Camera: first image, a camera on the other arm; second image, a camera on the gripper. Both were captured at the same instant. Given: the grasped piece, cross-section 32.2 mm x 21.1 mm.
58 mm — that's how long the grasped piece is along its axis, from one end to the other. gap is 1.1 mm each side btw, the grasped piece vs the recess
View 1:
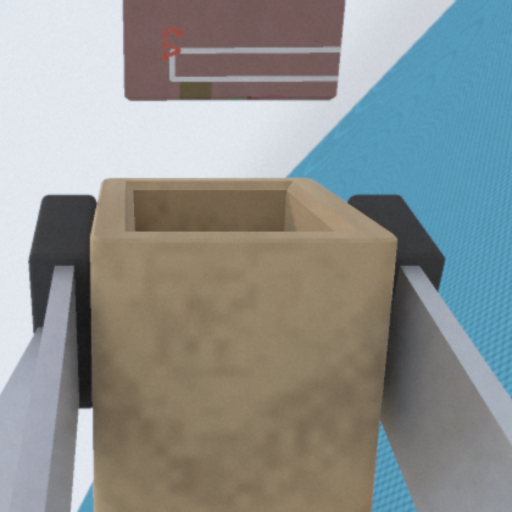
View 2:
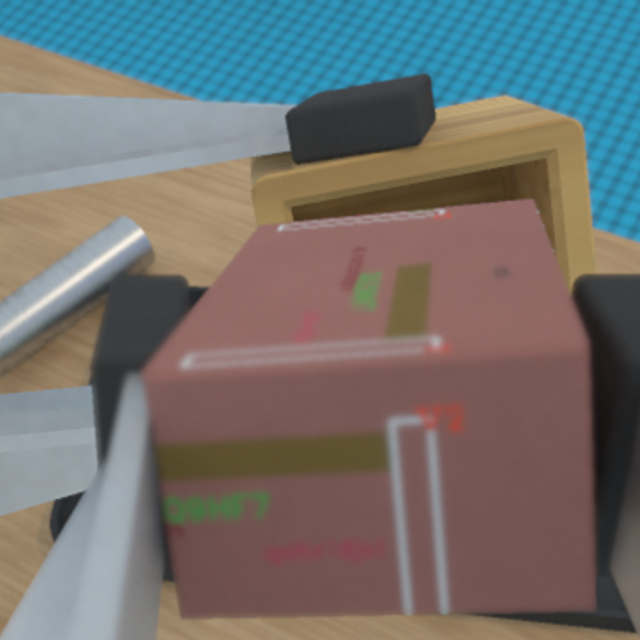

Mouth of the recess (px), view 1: (222, 202)
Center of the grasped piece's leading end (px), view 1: (222, 70)
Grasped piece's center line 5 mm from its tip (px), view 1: (223, 26)
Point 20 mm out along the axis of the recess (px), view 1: (228, 42)
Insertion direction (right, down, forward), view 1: [0.00, 0.96, 0.28]
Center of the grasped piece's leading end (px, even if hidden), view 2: (400, 297)
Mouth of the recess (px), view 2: (430, 268)
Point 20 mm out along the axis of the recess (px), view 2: (456, 304)
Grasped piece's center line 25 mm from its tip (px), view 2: (389, 359)
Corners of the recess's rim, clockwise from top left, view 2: (291, 208), (549, 159), (565, 326), (319, 370)
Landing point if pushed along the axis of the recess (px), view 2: (384, 267)
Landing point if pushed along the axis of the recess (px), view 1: (217, 210)
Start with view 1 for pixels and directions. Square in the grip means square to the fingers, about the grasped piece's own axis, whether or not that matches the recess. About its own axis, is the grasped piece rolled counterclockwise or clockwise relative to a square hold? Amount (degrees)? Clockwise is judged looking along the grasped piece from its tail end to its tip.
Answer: 7 degrees counterclockwise
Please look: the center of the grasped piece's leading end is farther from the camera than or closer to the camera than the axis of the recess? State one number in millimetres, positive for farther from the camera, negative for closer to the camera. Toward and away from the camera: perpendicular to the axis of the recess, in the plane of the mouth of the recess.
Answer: -6
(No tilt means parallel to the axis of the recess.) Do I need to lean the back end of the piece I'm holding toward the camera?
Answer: No.
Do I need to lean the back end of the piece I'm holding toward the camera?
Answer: No.
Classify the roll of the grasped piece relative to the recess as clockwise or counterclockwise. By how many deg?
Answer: 4 degrees clockwise
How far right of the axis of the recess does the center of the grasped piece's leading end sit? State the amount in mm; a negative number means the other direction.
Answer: -1
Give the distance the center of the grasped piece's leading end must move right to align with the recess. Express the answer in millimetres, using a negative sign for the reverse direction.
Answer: 1
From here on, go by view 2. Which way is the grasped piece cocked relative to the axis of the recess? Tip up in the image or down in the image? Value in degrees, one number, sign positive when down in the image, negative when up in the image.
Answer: -1
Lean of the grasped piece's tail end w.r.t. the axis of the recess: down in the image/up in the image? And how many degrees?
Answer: 1 degree down
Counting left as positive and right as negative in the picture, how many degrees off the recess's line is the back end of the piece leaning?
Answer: 10°
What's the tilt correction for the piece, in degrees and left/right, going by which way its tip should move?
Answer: 10° left
